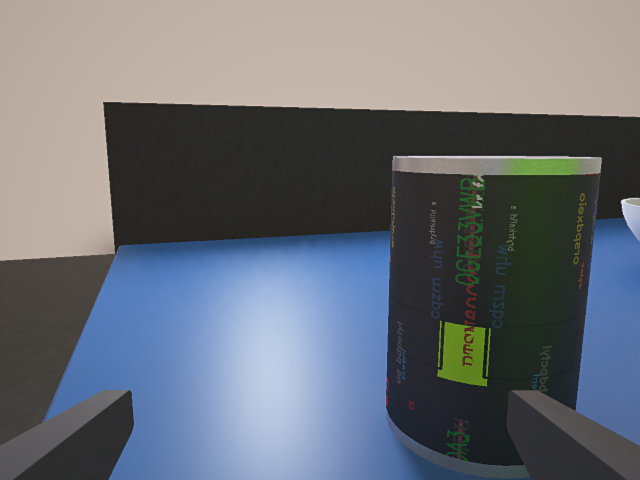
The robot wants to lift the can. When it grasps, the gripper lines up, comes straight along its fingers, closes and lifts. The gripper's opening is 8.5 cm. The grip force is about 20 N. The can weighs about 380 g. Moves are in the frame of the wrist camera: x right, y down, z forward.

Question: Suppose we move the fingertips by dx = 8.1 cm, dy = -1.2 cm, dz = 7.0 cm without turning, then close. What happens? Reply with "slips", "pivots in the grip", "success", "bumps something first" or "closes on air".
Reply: bumps something first

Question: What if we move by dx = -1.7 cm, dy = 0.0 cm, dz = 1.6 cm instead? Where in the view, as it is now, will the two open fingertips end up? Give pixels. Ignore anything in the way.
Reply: (91, 386) and (419, 387)

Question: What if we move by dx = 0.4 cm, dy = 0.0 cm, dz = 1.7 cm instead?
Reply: (172, 385) and (496, 385)

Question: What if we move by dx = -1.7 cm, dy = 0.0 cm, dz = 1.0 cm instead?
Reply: (78, 395) and (421, 395)

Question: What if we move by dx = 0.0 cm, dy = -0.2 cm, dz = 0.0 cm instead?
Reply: (132, 400) and (507, 400)

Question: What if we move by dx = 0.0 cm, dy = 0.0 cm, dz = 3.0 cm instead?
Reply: (172, 372) and (467, 372)

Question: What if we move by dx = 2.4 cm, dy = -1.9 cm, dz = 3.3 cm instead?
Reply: (258, 303) and (546, 303)

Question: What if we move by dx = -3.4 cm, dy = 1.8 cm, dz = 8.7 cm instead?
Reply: (131, 377) and (340, 377)
